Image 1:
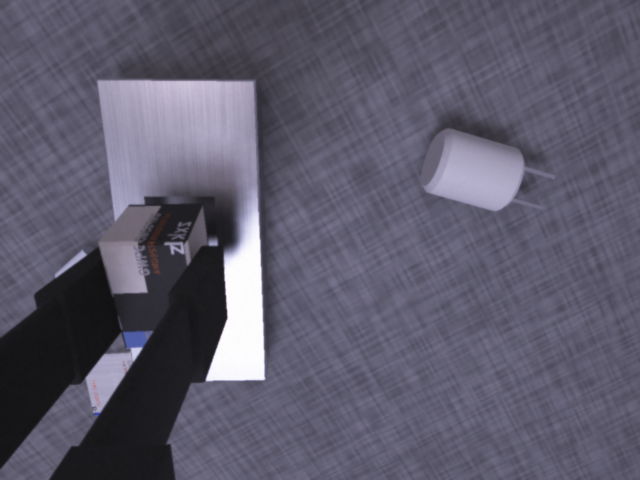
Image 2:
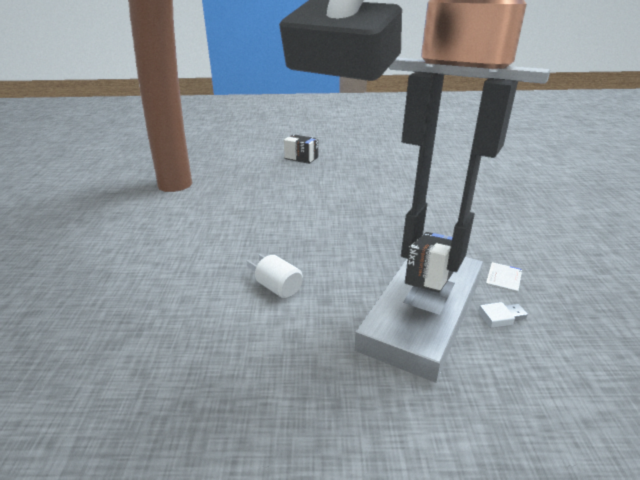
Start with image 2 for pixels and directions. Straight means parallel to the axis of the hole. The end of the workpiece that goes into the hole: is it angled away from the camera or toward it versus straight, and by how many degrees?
Toward the camera, 12°
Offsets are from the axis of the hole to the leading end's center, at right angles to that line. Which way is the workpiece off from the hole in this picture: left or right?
left
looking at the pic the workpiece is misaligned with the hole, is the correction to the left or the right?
to the right
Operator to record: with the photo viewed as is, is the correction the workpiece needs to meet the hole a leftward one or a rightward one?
Rightward
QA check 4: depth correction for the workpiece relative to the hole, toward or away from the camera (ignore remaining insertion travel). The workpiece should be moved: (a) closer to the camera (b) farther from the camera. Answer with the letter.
b
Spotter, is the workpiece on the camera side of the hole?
Yes
